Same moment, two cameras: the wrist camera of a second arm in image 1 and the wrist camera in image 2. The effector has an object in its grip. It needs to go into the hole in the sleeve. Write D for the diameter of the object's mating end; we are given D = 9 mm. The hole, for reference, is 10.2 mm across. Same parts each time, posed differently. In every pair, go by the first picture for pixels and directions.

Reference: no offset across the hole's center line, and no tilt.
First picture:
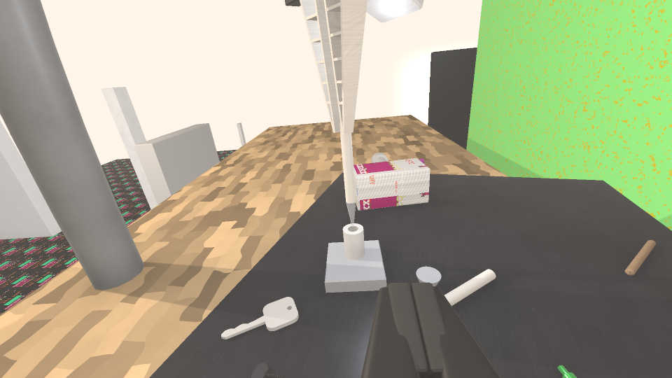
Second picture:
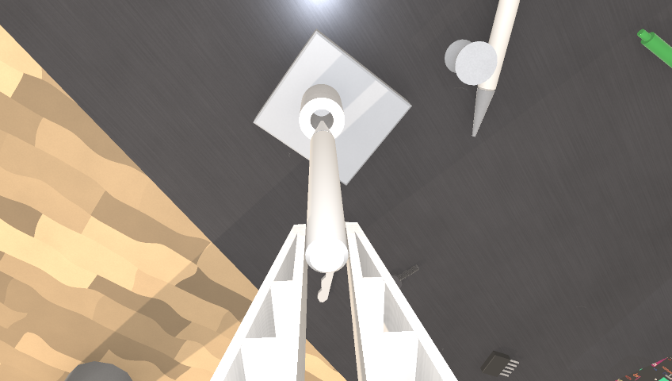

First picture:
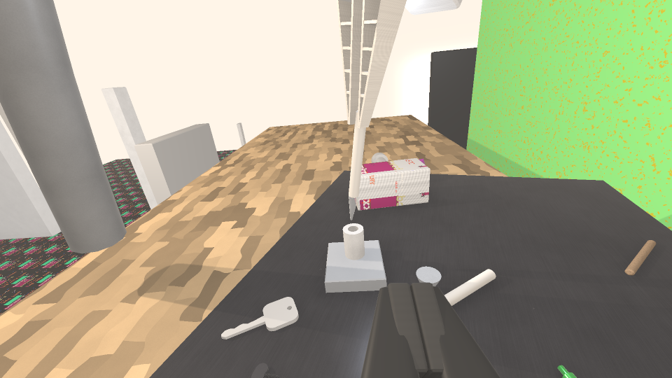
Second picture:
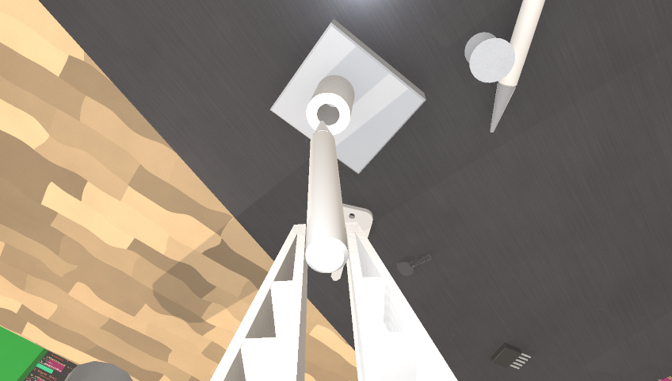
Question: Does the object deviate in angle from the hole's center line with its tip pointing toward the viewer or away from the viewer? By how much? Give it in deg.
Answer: away, 4 deg

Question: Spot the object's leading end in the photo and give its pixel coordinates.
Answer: (351, 219)

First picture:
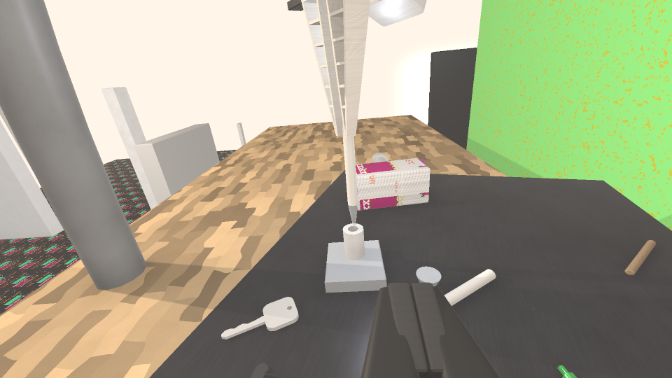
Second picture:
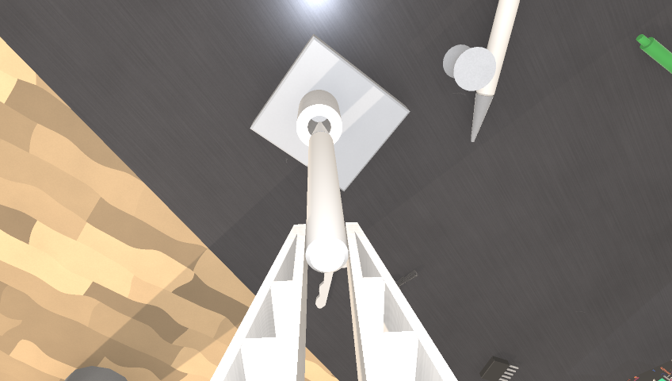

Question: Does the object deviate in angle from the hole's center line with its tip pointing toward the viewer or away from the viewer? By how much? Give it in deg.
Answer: 0 deg

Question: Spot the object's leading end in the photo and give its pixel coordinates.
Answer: (354, 228)

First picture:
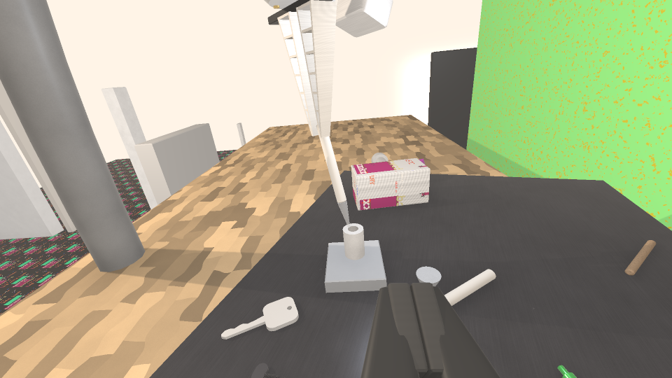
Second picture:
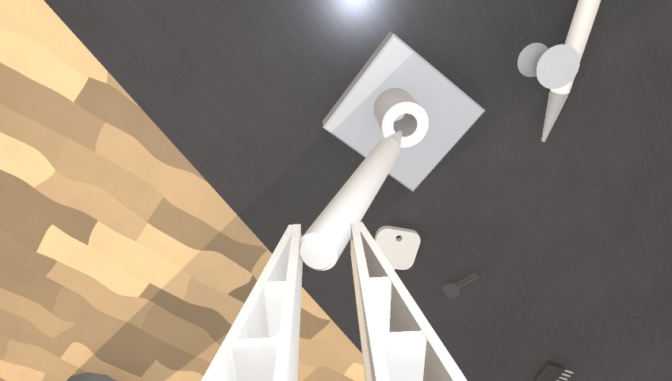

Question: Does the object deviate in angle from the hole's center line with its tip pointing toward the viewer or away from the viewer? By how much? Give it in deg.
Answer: toward, 17 deg

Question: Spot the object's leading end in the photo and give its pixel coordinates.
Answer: (349, 227)

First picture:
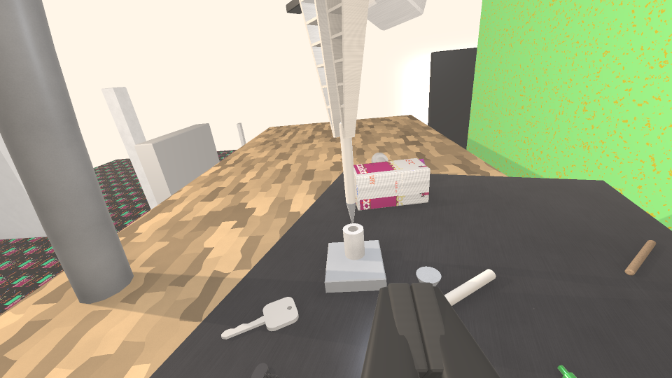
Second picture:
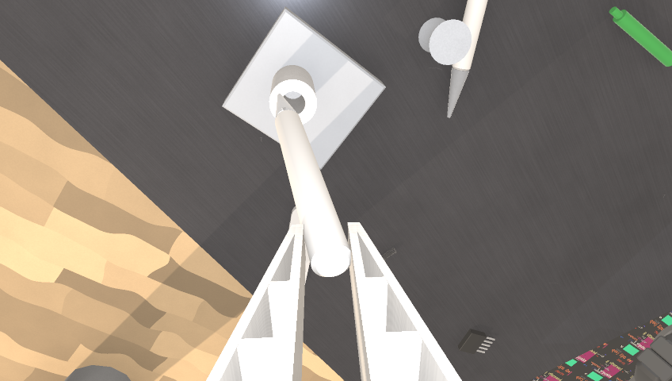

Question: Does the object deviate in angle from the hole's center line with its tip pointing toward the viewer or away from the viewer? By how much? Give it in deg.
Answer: away, 9 deg

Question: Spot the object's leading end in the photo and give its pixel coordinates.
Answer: (352, 223)
